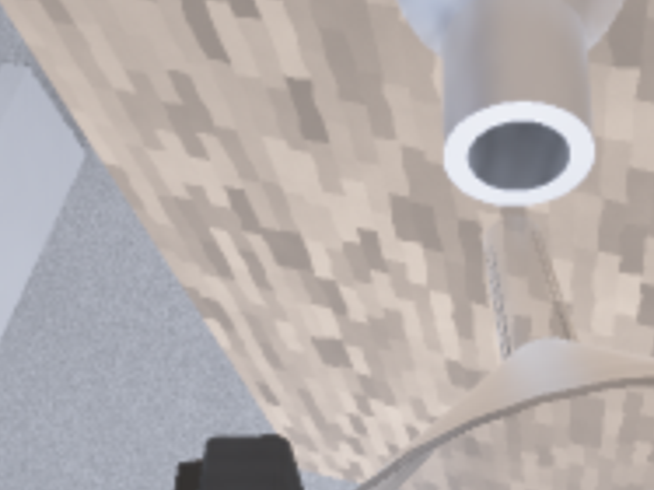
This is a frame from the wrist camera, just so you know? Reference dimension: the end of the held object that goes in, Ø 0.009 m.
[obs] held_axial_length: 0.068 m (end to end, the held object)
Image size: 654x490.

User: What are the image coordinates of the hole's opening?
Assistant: (518, 157)
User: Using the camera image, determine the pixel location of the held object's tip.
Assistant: (512, 240)
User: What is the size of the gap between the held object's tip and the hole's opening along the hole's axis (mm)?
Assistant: 17.0 mm
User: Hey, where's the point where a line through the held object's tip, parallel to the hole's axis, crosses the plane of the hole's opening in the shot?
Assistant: (508, 128)
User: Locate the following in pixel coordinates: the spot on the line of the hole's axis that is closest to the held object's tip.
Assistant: (522, 266)
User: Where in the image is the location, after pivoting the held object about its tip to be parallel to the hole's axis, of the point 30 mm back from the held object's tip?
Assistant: (520, 465)
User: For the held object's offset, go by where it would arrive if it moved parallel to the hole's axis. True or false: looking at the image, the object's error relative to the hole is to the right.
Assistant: False
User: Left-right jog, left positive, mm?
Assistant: -1.2 mm
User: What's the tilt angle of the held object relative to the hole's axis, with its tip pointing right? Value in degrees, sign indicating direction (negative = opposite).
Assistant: -7
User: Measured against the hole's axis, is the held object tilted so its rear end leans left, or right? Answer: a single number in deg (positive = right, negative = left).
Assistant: +7
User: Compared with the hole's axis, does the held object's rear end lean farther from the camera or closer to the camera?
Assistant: closer
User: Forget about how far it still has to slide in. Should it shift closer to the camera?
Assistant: No
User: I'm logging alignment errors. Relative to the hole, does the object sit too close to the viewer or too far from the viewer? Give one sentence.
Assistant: It sits too close to the viewer.
